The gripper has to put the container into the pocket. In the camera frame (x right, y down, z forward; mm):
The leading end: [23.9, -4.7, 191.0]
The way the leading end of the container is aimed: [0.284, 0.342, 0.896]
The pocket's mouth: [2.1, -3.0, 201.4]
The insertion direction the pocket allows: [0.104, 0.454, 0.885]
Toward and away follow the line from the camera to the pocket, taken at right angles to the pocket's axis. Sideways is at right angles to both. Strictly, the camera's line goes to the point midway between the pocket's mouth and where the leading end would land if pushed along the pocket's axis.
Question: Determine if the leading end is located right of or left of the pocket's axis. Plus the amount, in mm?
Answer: right, 23 mm

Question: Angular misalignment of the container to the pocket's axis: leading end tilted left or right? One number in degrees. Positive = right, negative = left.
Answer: 10.9

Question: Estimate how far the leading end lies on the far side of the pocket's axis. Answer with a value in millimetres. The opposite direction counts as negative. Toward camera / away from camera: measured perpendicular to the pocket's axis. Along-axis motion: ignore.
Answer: -4

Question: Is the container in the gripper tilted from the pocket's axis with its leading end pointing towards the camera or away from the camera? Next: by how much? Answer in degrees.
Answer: away, 5.5°
